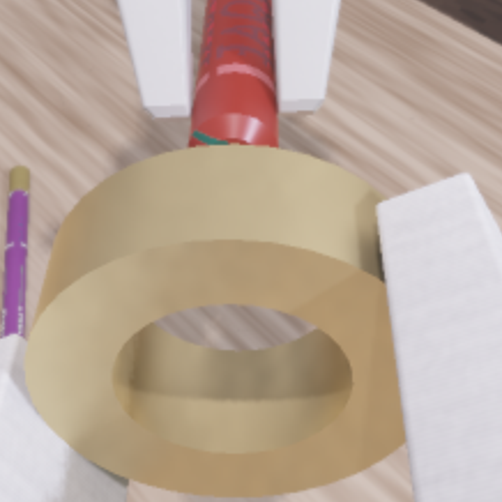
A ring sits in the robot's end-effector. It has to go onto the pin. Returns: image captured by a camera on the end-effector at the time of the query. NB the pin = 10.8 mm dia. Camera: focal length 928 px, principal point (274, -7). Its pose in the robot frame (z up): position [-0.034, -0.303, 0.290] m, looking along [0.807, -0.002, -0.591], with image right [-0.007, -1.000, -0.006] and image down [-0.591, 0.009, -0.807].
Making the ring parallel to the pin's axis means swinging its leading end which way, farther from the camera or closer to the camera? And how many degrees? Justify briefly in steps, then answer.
Leading end at (236, 282)
10 mm back along its center line: (233, 375)
If it were straight, that would be at (233, 368)
The difference has a component of 7.8 px farther from the camera
At about 8.25 px/mm, that's 7.8 / 8.25 = 0.9 mm
Its tail end leans asin(0.9 / 10) = 5° that way, so its leading end points closer to the camera
Answer: Farther, 5 degrees
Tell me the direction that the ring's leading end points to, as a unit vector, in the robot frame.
[1.00, -0.01, -0.07]
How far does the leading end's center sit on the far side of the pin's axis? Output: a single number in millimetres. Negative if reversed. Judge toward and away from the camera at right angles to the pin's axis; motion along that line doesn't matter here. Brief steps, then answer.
Leading end at (236, 282), pin at (232, 161)
Gap along the axis ≈ 21.7 mm
Pushed straight on, it lands at (242, 144)
Its miss has a component of 17.6 px closer to the camera
Scale that way ≈ 6.99 px/mm
Offset = 17.6 / 6.99 = 2.5 mm
Answer: -2.5
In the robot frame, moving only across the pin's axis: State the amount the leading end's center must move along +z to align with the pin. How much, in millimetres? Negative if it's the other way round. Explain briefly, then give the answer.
Move right ≈ -1.1 mm, along [-0.01, -1.00, -0.06]
Move farther from the camera ≈ 2.5 mm, along [-0.16, 0.06, -0.99]
z: -1.1 × -0.06 + 2.5 × -0.99 = -2.4 mm
Answer: -2.4
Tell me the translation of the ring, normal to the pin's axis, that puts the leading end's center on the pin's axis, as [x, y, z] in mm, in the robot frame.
[-0.4, 1.2, -2.4]
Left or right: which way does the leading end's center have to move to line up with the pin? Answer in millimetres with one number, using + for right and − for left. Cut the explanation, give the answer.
-1.1
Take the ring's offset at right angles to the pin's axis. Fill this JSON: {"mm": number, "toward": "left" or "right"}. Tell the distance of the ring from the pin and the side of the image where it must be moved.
{"mm": 1.1, "toward": "left"}
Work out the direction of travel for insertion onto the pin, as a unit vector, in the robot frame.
[0.99, 0.00, -0.16]
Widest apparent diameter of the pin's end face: 58 px
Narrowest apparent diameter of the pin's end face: 46 px
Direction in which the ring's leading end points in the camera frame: [0.00, -0.54, 0.84]
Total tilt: 5 degrees
